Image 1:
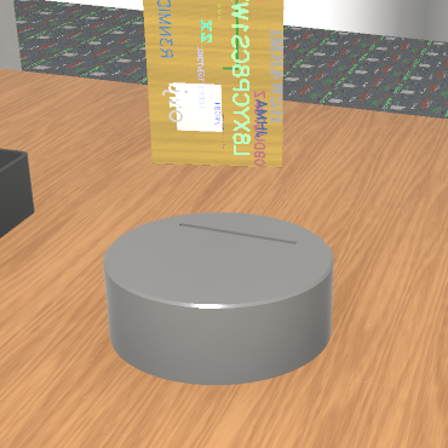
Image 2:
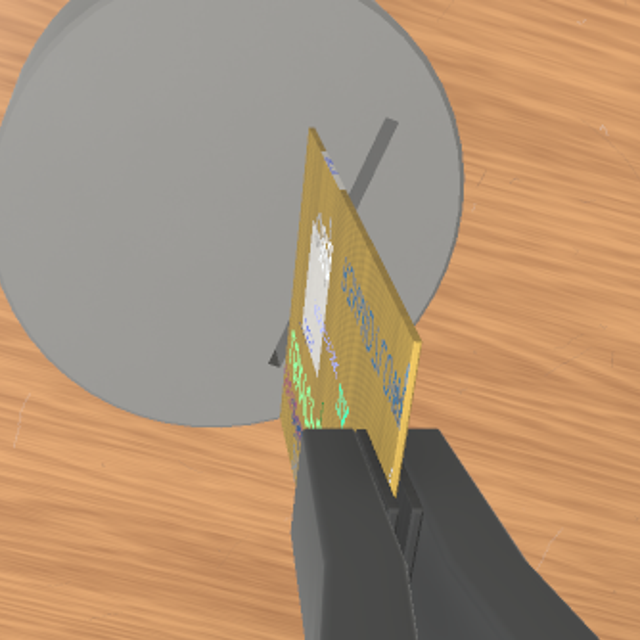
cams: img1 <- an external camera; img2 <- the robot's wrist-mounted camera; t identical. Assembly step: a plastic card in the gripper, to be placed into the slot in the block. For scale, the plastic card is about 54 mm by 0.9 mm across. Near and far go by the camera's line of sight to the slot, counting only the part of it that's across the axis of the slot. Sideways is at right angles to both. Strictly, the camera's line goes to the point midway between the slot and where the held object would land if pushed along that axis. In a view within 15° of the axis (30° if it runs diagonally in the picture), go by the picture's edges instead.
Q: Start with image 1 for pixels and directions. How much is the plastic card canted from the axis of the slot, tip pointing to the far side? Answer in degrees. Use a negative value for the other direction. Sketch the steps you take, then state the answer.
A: If it were straight, the plastic card would be seen about 71° from end-on
It's seen about 71° from end-on
Its rear end leans 71 - 71 = 0°
Answer: 0
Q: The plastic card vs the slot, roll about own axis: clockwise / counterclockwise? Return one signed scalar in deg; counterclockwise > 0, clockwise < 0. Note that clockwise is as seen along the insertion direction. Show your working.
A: Across its tip, its midline runs from (155, 163) to (278, 167)
Matched to the slot, that would run from (161, 156) to (275, 173)
So it's rolled about 19° counterclockwise
Answer: +19
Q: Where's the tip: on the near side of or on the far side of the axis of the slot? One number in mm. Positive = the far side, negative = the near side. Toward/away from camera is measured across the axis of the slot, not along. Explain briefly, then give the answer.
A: Image 1: tip at (217, 165), slot at (237, 233)
Image 2: tip at (295, 281), slot at (329, 250)
Let g be the gap along the axis, d the offset away from image 1's camera, and s the offset to the right in image 1
s ≈ -7.9 mm
In image 1 it looks 28.7 mm out along the axis: 0.92 g + 0.39 d = 28.7
In image 2 it looks -7.4 mm across the axis (right is positive): 0.92 d - 0.39 s = -7.4
Solving: g = 36.0 mm, d = -11.4 mm
Answer: -11.4
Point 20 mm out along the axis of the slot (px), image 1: (237, 191)
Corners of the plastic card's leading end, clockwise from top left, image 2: (307, 135), (313, 135), (285, 409), (280, 409)
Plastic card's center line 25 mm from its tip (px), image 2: (314, 339)
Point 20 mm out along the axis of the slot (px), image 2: (344, 286)
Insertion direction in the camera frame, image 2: [0.03, -0.54, 0.84]
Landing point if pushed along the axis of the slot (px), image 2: (274, 215)
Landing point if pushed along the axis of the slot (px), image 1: (219, 243)
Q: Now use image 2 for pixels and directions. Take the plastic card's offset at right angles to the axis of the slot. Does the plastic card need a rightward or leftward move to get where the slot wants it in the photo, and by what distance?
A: Rightward, 7.9 mm
